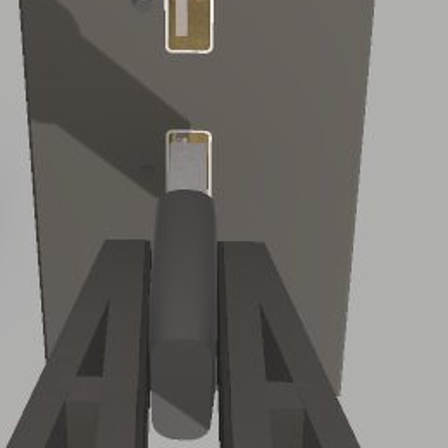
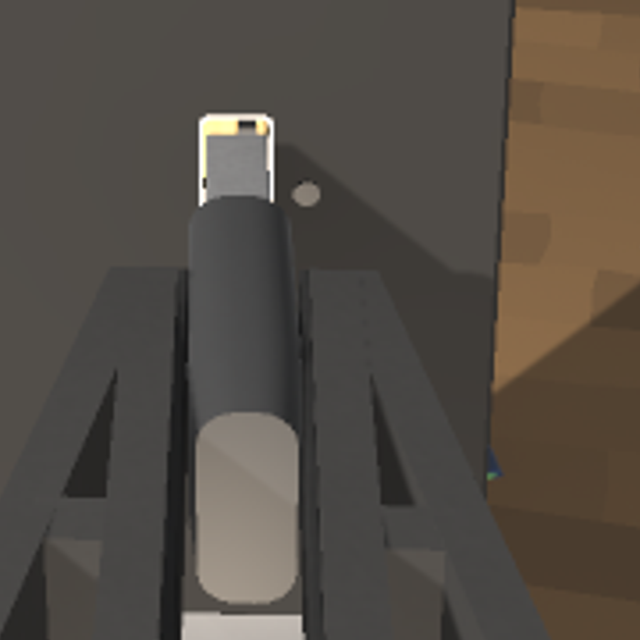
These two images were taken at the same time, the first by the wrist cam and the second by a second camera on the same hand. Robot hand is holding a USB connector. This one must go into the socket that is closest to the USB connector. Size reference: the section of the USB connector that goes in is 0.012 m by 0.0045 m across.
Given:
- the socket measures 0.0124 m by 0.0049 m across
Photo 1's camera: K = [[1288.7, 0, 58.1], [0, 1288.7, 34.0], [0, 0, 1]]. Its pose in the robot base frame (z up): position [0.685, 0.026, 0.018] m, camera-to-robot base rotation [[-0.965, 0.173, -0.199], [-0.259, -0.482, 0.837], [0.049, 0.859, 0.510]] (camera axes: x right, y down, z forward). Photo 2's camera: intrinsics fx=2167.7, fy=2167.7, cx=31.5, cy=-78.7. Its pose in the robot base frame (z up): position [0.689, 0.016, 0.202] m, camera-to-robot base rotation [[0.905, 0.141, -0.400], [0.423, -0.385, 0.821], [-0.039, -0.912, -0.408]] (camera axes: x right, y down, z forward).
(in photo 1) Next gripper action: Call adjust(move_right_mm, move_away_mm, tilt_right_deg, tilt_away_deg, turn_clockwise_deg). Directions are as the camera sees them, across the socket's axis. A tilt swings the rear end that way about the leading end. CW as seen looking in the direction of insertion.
adjust(0.0, 0.0, 0, 0, 0)
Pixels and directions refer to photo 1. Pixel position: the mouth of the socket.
[188, 173]
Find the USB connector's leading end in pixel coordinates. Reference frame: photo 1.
[188, 180]
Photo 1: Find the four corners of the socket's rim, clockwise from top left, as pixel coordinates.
[168, 132], [208, 132], [207, 212], [169, 211]
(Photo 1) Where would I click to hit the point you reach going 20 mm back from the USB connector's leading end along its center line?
[184, 290]
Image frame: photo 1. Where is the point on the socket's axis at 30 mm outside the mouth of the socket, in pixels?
[182, 344]
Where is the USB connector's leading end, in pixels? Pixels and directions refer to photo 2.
[236, 202]
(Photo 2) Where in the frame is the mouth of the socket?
[236, 191]
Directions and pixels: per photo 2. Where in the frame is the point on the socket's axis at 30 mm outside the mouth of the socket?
[244, 442]
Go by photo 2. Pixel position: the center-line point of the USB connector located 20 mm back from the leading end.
[241, 362]
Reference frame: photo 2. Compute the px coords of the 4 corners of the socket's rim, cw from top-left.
[203, 119], [269, 119], [268, 261], [204, 261]
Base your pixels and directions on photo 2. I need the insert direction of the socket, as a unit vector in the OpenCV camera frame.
[0.07, -0.41, 0.91]
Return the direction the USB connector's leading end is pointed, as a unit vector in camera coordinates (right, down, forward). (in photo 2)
[0.07, -0.41, 0.91]
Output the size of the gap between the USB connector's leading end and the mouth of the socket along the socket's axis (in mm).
1.6
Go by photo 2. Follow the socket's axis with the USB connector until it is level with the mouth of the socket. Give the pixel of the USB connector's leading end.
[235, 191]
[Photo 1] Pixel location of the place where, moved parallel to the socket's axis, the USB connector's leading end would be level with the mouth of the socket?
[188, 173]
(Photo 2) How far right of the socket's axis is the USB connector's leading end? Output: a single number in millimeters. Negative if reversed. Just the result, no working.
0.0
